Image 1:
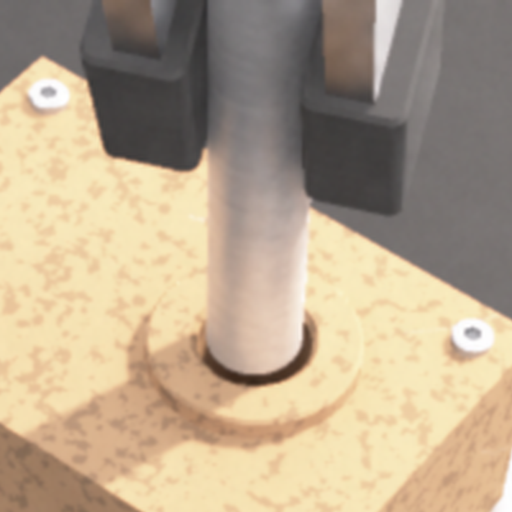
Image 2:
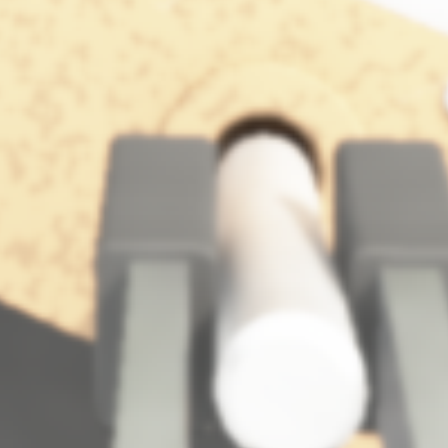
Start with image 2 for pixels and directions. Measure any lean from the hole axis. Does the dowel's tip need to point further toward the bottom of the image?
Yes

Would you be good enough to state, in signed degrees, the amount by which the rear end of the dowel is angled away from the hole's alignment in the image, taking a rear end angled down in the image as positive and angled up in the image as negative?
+4°

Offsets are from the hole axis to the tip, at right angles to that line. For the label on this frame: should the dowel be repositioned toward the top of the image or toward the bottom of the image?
Top

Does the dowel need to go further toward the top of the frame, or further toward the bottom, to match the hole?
Further toward the top

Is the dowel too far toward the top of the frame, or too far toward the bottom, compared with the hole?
Too far toward the bottom
